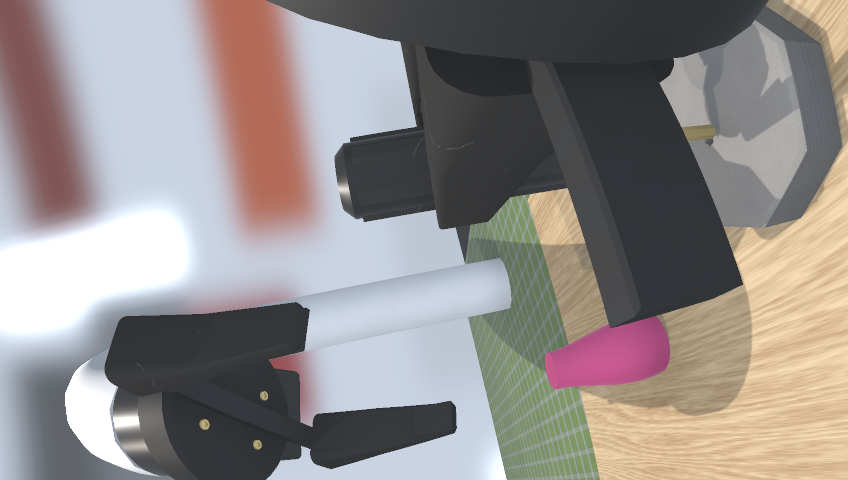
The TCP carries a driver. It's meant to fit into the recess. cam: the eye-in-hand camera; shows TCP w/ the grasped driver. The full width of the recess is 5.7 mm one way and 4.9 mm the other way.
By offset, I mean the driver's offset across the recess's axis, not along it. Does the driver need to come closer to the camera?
No.
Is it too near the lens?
Yes
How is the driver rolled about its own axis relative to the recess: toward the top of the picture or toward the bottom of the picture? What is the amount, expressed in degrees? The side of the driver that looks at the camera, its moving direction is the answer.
Hard to tell from this view: somewhere between 16° up and 12° down. A closer look or another angle would help.
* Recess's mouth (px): x=708, y=138
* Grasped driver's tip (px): x=712, y=131
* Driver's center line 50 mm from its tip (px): x=593, y=144
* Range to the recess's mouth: 18.5 cm
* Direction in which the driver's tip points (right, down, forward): [0.98, -0.17, 0.08]
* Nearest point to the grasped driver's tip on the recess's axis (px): x=703, y=138
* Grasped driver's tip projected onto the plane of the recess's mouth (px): x=716, y=131
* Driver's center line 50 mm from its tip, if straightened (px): x=593, y=144
